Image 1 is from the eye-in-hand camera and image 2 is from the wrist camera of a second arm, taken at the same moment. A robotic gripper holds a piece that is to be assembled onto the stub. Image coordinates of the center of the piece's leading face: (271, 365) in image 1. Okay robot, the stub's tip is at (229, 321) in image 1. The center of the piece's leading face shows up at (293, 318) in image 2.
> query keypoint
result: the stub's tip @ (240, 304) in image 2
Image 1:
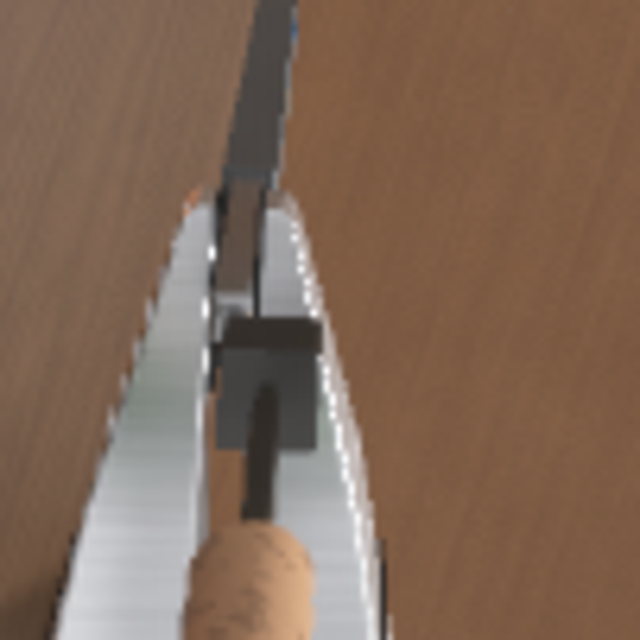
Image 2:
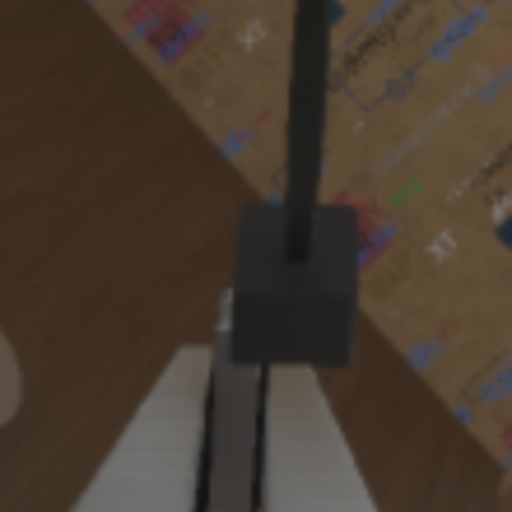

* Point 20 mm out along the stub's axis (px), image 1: (217, 398)
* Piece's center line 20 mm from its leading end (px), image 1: (263, 454)
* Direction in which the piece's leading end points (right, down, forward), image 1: [-0.10, -0.36, 0.93]
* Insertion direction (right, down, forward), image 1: [-0.10, -0.31, 0.94]
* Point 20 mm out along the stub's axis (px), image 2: (248, 132)
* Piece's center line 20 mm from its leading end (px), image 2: (304, 146)
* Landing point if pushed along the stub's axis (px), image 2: (292, 335)
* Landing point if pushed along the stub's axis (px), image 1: (272, 357)
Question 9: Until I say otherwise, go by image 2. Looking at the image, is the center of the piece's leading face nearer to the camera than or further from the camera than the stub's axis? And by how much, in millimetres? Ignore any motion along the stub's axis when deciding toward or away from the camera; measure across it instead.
4 mm nearer
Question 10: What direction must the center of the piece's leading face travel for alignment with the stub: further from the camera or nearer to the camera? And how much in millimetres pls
4 mm further
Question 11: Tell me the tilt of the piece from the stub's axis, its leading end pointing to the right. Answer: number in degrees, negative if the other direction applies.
0
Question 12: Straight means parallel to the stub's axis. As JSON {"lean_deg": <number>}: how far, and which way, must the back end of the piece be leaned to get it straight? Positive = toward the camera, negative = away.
{"lean_deg": -3}
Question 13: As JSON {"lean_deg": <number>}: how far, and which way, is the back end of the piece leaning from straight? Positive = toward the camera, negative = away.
{"lean_deg": 3}
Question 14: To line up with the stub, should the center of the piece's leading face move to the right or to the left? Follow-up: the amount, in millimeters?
5 mm left
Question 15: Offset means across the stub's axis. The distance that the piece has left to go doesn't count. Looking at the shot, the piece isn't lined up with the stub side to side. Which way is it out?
Right
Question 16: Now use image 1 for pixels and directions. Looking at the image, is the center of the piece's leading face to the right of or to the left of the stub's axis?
Right
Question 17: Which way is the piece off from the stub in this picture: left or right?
right
